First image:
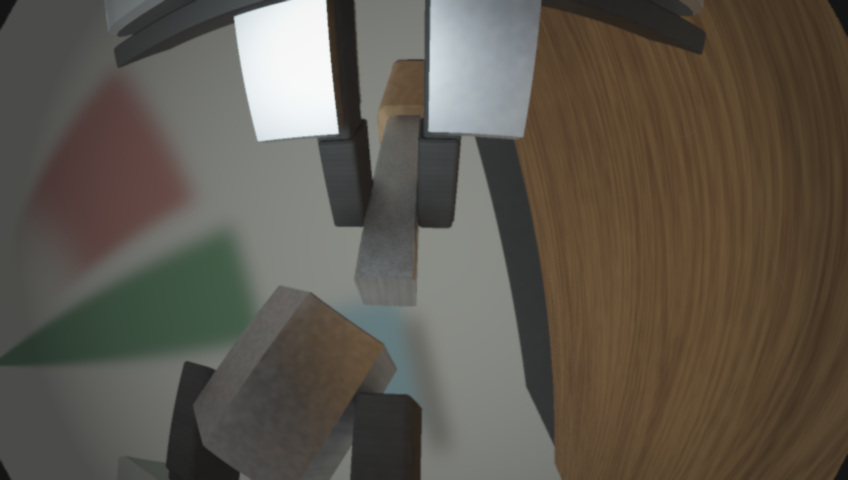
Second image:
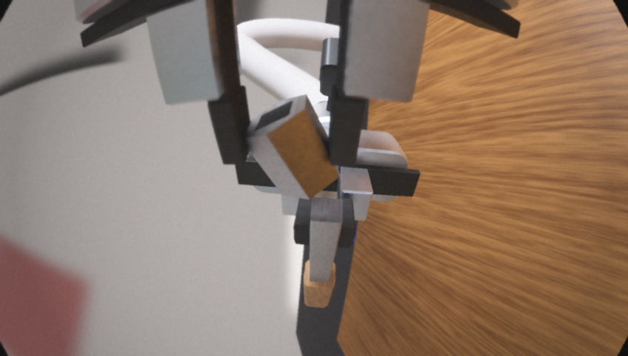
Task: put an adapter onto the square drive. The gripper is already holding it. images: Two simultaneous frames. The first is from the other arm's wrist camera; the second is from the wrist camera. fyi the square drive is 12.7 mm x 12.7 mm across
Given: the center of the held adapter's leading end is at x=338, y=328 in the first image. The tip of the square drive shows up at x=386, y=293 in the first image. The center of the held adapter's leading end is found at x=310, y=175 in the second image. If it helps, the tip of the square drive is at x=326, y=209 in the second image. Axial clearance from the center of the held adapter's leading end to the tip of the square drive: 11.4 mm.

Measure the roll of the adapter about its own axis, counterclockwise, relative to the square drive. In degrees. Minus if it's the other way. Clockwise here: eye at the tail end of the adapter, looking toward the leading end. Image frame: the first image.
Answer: +4.5
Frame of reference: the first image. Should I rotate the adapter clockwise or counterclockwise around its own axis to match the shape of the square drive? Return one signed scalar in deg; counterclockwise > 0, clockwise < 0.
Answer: -4.5
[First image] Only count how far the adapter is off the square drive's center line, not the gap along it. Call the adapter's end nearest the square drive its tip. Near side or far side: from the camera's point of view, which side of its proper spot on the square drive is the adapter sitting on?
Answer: Near side
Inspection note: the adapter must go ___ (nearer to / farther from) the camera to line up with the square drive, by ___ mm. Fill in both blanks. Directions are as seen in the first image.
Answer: Farther from, 5 mm
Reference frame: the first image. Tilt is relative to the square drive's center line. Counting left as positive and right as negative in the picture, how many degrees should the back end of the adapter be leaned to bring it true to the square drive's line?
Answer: -25.5°
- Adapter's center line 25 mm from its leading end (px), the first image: x=264, y=439
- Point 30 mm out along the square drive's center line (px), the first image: x=376, y=435
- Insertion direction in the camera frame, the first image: [0.02, -0.80, 0.60]
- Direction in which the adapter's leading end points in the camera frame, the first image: [0.46, -0.71, 0.54]
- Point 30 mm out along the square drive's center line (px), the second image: x=332, y=148
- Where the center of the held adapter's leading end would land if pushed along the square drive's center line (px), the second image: x=310, y=195
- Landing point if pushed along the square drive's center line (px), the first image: x=347, y=275
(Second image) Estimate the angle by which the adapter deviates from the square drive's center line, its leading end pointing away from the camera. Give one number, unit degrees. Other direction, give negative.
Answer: -0.6
